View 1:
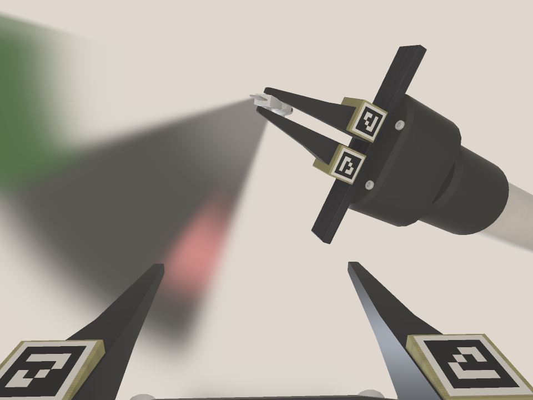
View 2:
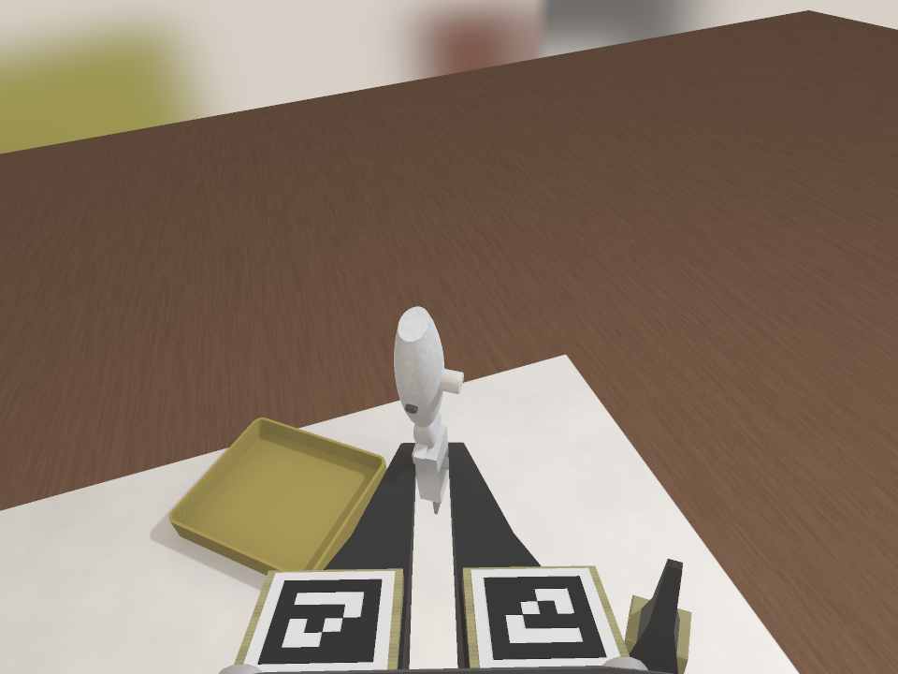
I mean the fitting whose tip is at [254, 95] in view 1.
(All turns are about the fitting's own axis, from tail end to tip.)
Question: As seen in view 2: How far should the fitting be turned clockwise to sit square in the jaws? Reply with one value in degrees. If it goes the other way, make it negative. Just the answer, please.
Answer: -16
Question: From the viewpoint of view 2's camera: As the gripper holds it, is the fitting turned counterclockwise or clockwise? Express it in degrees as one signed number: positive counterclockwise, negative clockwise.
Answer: -16
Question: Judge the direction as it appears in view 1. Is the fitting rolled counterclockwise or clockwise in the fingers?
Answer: counterclockwise
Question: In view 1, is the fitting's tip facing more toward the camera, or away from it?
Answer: toward
